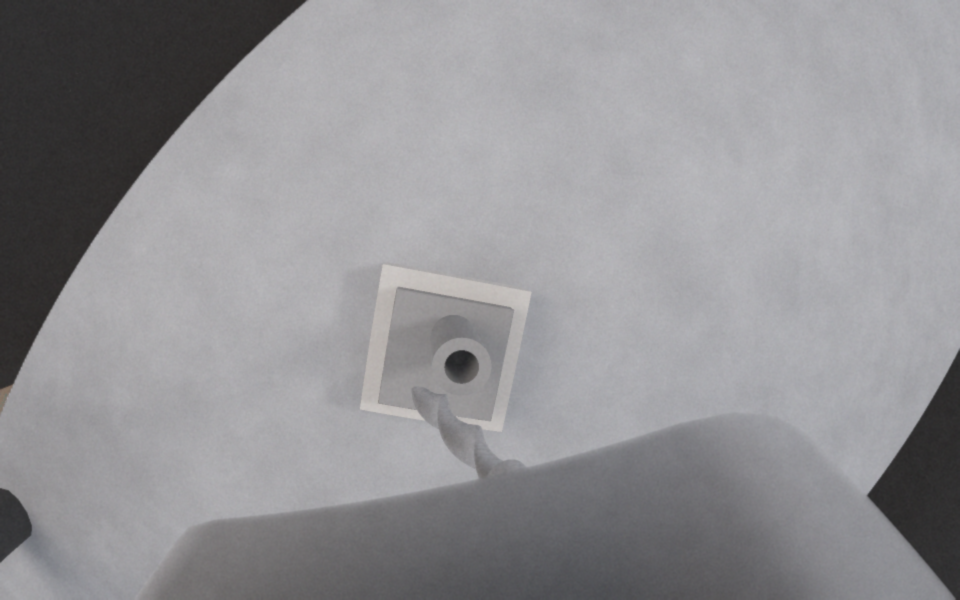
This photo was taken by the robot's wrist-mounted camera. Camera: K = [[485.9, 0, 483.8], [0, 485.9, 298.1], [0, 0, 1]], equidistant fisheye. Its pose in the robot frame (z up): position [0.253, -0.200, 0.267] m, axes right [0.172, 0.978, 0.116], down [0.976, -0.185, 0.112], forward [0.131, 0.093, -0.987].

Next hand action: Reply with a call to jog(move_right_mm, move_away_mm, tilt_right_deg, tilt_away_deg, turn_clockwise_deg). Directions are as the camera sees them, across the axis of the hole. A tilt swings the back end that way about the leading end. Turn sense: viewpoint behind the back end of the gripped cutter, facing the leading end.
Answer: jog(14.4, -8.1, -17, -4, 0)
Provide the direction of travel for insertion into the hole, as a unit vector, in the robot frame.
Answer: [0.00, 0.00, -1.00]
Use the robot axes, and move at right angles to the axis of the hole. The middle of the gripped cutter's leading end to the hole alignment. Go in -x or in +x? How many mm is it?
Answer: -x, 6.9 mm
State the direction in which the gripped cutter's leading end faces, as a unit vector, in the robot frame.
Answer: [-0.08, -0.28, -0.96]
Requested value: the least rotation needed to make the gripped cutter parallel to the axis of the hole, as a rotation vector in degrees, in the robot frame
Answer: [17, -5, 0]
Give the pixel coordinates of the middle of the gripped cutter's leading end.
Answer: [424, 395]
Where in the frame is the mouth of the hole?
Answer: [461, 367]
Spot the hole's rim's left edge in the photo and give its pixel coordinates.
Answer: [444, 369]
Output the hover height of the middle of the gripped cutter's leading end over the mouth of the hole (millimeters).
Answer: 3.0 mm
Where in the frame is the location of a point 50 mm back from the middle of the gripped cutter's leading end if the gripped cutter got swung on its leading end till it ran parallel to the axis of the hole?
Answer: [424, 454]
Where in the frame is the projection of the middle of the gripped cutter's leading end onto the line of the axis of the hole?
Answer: [462, 369]
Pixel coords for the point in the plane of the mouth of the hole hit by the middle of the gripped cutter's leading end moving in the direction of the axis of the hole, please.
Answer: [424, 392]
